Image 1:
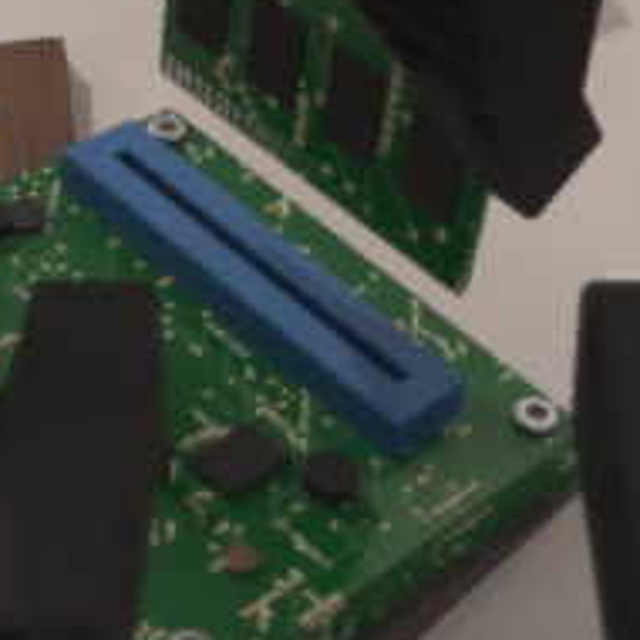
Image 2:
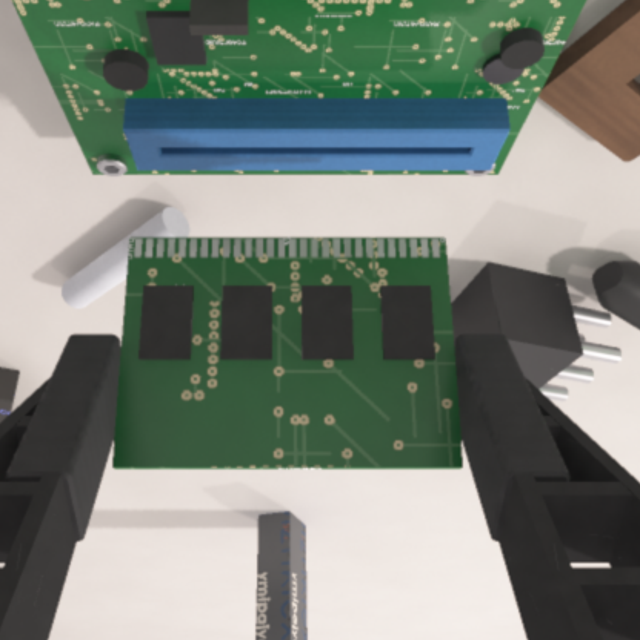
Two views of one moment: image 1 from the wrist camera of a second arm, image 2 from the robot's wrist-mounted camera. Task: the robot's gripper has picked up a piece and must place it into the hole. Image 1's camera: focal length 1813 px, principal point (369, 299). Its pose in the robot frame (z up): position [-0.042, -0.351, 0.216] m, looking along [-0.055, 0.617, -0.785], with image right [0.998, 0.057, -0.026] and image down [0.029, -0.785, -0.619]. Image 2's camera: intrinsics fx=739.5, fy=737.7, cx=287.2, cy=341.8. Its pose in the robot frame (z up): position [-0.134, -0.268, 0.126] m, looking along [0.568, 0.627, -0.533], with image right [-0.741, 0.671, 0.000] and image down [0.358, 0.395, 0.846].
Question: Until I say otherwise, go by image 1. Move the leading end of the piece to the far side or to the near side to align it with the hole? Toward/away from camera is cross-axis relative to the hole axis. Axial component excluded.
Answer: far side

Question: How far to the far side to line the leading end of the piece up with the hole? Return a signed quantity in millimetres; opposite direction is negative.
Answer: 2

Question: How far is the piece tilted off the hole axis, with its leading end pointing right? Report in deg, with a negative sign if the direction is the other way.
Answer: 0.0
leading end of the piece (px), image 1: (304, 177)
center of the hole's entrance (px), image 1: (255, 258)
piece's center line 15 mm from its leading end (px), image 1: (318, 85)
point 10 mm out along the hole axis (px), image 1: (262, 203)
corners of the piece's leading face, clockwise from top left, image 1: (163, 75), (171, 71), (461, 289), (453, 294)
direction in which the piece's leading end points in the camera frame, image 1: [-0.14, 0.73, 0.66]
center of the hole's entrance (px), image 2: (315, 152)
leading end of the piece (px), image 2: (287, 238)
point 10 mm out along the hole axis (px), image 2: (316, 199)
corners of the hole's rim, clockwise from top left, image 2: (159, 148), (471, 148), (468, 155), (161, 155)
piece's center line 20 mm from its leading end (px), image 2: (287, 341)
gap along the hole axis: 17 mm
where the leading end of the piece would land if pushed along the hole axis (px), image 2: (287, 157)
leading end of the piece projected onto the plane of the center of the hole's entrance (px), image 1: (290, 273)
